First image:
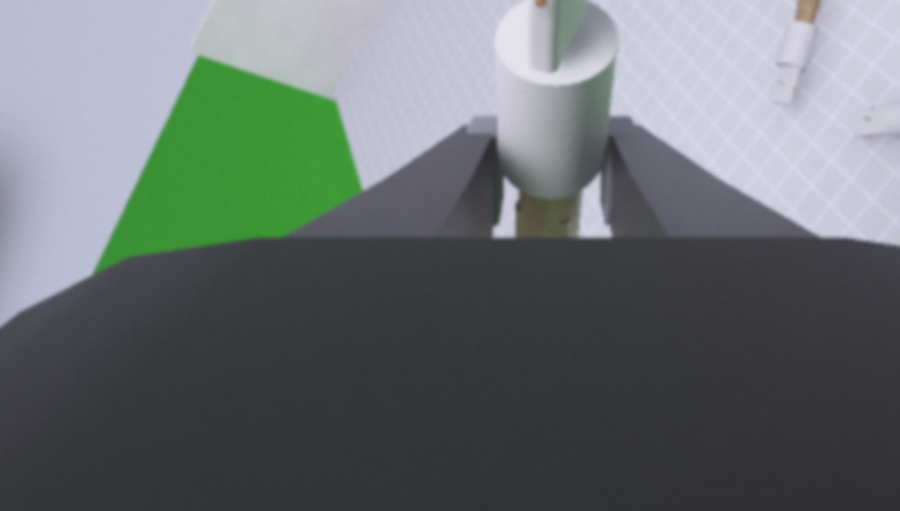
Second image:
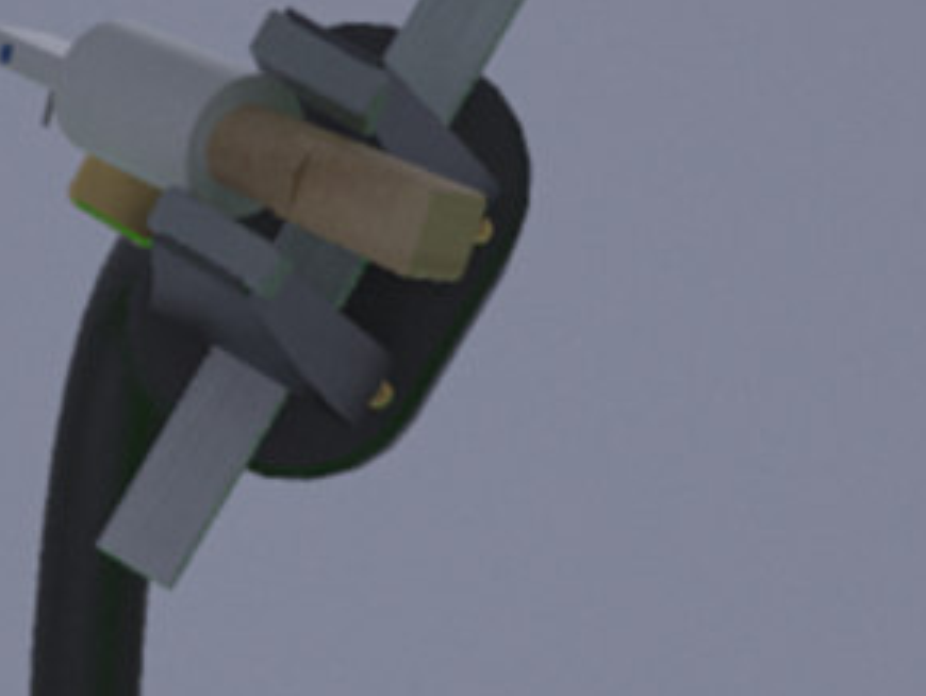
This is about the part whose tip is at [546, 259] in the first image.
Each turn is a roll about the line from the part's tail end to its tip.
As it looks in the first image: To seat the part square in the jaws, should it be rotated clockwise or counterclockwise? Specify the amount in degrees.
19.2° counterclockwise

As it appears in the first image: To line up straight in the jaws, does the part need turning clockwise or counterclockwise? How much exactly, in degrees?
19.2° counterclockwise

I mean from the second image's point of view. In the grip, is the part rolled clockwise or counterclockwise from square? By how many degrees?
19.2° counterclockwise

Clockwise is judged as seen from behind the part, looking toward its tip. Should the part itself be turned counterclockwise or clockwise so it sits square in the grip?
Counterclockwise
